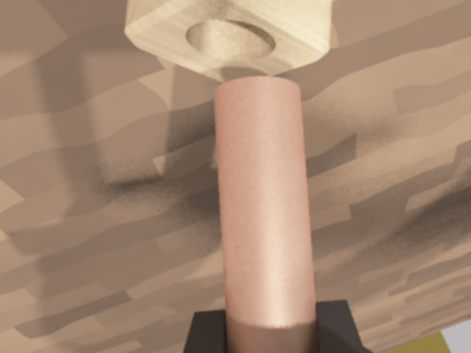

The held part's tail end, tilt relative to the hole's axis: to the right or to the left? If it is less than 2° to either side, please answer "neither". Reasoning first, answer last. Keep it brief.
Tip at (257, 92)
50 mm back along its center line: (270, 295)
If it were straight, that would be at (243, 295)
The difference has a component of 26.1 px to the right
At about 4.2 px/mm, that's 26.1 / 4.2 = 6.2 mm
Its tail end leans asin(6.2 / 50) = 7° that way, so its tip points to the left
=> right
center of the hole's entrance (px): (230, 41)
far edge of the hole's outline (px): (230, 60)
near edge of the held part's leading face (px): (259, 76)
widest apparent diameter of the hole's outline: 90 px
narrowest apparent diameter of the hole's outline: 40 px
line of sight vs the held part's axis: 70°
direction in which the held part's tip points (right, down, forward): [-0.07, -0.99, 0.10]
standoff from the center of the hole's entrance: 12.9 mm
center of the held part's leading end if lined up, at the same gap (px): (227, 91)
